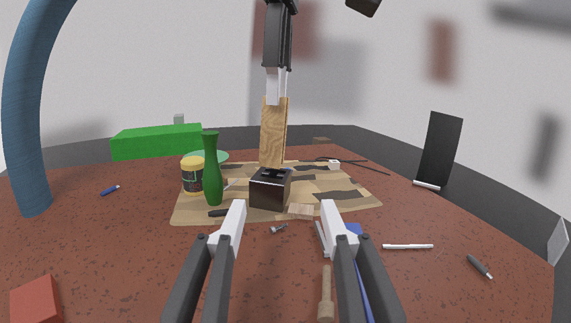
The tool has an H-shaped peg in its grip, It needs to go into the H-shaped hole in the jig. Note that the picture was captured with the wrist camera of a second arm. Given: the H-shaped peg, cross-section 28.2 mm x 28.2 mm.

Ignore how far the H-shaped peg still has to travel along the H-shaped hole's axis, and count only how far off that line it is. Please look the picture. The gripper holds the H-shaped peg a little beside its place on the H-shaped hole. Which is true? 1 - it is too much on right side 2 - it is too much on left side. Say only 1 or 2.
2
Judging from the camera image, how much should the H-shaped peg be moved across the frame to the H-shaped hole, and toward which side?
3 mm toward the right
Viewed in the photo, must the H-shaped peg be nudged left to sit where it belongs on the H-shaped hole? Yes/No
No
